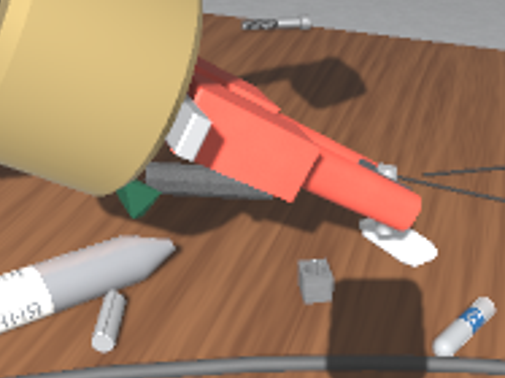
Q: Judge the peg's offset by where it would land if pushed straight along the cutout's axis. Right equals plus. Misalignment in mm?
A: 30.6 mm
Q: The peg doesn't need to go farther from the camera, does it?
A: No, it doesn't.
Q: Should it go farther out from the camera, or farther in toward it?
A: Farther in toward the camera, 13.1 mm.
